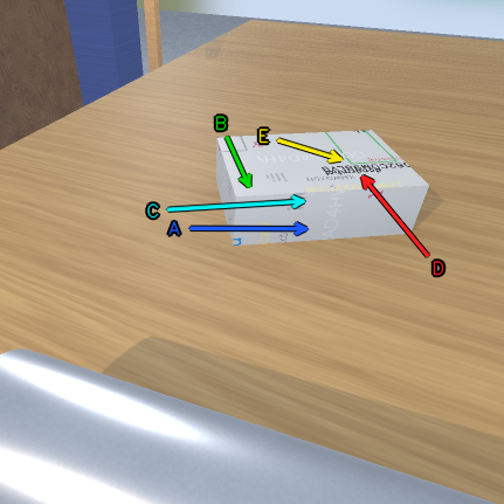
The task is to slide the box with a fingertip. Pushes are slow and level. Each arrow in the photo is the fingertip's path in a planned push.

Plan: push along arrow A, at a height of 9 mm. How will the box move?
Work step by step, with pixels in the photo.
The push goes from [191, 228] to [305, 228].
In the photo, it goes mostly right.
The center of mass is at [308, 182]. Projected to the push's height, it's at [307, 189].
The push's line passes below the center of mass.
Pushing right, below the center of mass, turns it counterclockwise.
Answer: It slides, and turns counterclockwise by about 25° (seen from above).
